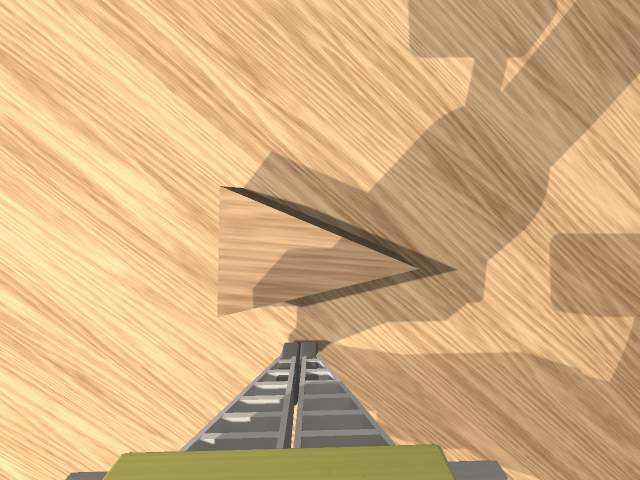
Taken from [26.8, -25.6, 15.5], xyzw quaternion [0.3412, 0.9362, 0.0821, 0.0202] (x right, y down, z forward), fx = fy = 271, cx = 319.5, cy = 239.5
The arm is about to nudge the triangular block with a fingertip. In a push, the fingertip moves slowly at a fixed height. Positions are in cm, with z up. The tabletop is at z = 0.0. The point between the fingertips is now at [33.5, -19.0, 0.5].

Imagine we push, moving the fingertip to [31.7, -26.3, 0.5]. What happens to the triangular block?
It slides, and turns clockwise by about 35° (seen from above).

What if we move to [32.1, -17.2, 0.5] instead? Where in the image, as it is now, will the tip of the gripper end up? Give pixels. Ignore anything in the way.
[337, 357]

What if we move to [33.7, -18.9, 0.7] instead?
[298, 355]
